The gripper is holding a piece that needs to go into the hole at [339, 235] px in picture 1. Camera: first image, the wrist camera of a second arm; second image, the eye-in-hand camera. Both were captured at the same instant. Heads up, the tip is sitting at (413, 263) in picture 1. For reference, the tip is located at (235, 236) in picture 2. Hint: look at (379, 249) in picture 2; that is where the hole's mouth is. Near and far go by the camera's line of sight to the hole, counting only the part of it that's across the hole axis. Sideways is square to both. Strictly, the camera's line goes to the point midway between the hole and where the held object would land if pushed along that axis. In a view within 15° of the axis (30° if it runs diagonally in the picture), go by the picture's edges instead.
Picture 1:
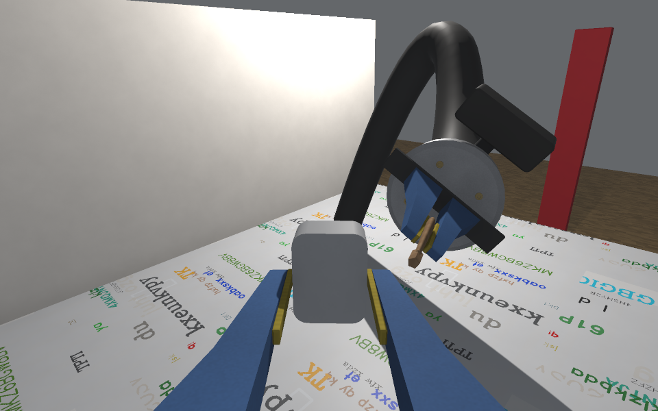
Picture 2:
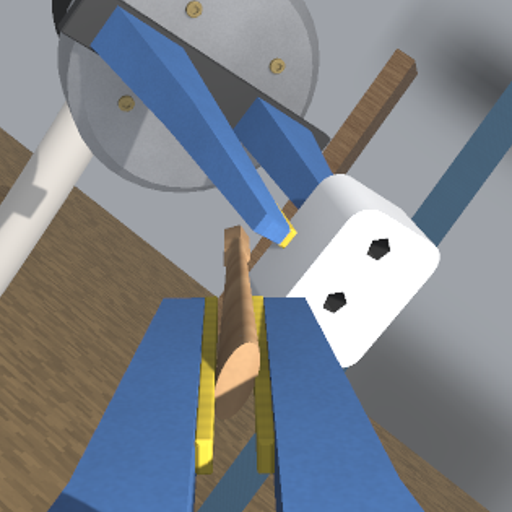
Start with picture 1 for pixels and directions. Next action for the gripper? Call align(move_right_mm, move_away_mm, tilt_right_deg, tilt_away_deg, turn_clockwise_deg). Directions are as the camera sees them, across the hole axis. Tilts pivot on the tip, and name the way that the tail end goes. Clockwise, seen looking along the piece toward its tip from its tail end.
align(-24.7, -18.9, -19, -7, 16)
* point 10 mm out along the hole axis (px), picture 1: (339, 227)
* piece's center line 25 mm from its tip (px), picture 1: (422, 242)
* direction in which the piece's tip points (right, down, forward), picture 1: [-0.37, 0.23, -0.90]
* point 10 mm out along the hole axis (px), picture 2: (401, 277)
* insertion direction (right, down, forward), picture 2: [-0.31, -0.45, 0.84]
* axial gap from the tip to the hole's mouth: 0.9 mm
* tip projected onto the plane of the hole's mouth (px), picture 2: (234, 233)
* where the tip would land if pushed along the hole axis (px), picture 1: (413, 264)
